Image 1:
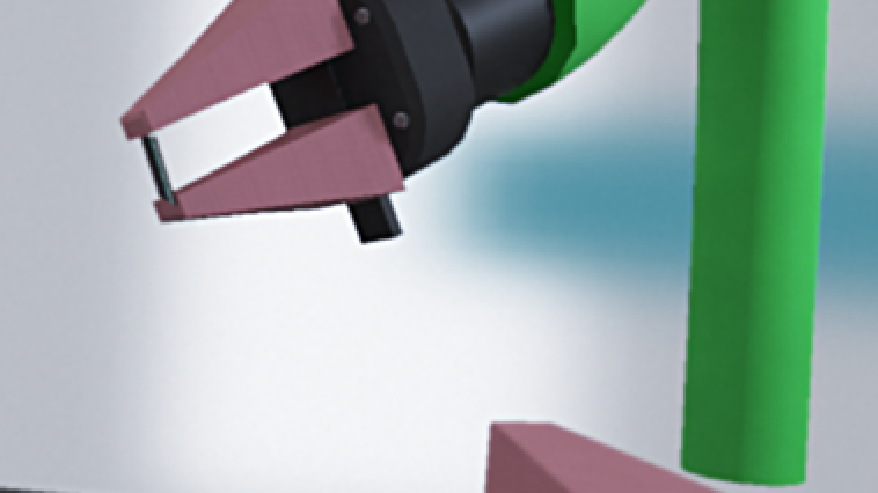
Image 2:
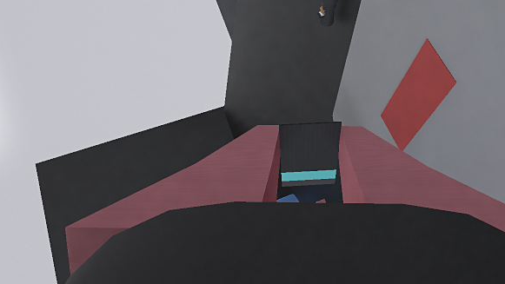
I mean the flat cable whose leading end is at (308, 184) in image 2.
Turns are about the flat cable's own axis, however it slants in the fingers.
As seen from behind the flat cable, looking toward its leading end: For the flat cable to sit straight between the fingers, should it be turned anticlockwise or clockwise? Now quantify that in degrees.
Clockwise, 4°
